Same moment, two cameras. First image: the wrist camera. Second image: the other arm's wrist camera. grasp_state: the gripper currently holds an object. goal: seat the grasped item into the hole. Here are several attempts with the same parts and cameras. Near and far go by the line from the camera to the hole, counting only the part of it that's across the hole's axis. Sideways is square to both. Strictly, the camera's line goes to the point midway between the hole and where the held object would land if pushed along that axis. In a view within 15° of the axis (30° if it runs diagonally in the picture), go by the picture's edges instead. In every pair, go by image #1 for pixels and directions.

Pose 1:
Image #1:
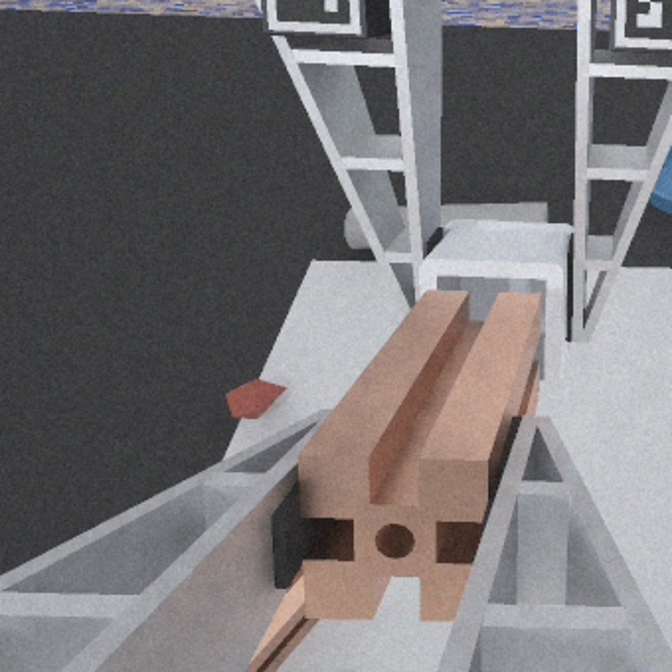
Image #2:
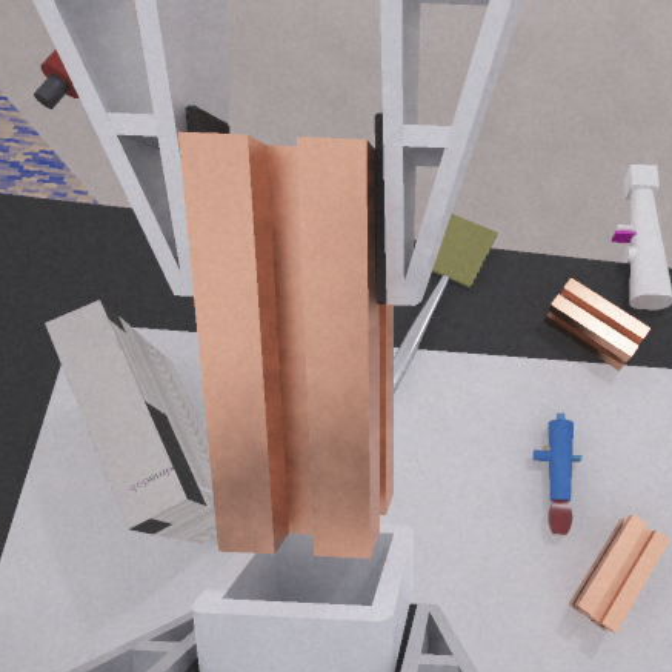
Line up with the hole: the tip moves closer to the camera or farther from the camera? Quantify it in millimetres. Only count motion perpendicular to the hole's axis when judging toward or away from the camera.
0.0 mm

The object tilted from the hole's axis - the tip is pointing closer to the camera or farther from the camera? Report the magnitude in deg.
0.0°

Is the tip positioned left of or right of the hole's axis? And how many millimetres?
0.0 mm

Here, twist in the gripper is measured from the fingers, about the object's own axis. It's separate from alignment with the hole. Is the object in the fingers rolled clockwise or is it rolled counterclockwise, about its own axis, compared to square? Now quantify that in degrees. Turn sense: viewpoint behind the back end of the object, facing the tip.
0.0°
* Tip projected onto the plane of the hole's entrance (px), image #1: (491, 328)

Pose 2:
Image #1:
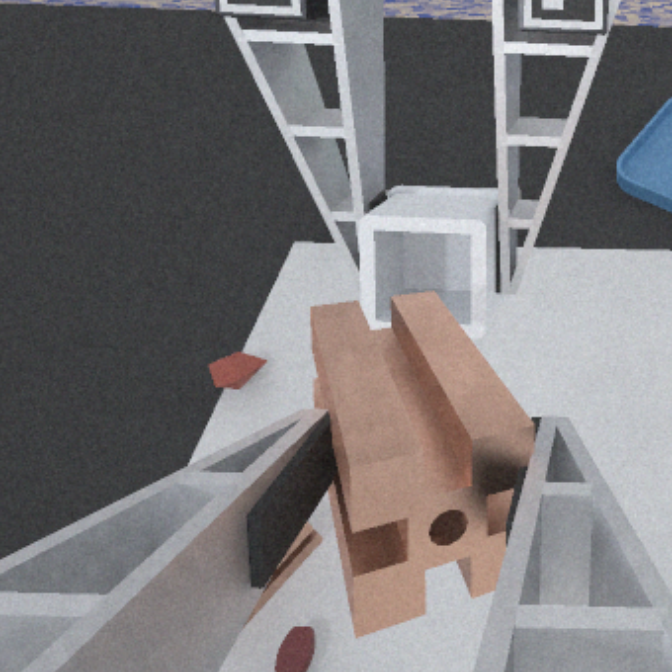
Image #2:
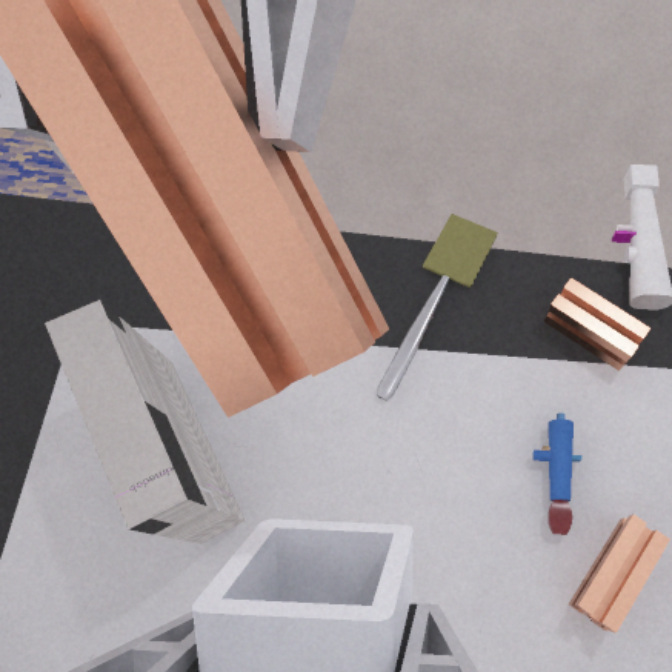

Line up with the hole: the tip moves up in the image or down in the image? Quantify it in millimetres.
Up, 3.2 mm

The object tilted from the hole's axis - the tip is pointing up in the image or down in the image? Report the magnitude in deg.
0.0°

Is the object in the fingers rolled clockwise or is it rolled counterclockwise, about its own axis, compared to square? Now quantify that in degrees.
Counterclockwise, 0.3°
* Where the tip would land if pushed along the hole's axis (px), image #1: (423, 292)
